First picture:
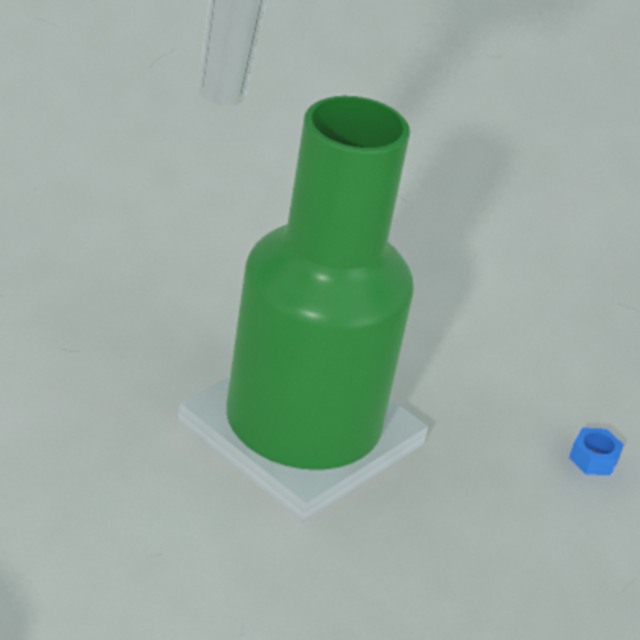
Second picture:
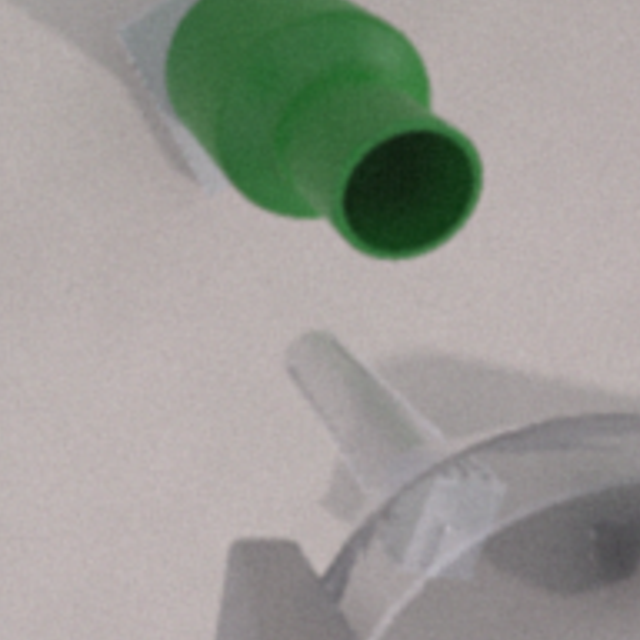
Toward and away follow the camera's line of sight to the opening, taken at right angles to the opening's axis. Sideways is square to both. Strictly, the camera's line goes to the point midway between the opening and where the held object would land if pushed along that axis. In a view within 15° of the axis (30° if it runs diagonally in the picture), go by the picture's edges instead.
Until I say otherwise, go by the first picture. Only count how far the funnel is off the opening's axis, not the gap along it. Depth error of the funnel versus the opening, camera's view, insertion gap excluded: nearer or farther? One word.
farther
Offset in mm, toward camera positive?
-1.6 mm
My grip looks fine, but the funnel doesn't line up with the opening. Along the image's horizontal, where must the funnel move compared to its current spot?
To the right of it.
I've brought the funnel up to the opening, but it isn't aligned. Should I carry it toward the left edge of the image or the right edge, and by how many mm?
The right edge, 25.4 mm
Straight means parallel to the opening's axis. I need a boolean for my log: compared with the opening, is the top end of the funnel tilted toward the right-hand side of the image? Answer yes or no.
yes
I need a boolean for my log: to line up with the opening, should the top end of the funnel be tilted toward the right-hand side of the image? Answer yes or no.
no
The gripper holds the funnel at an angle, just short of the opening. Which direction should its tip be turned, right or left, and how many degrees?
Right, 3 degrees
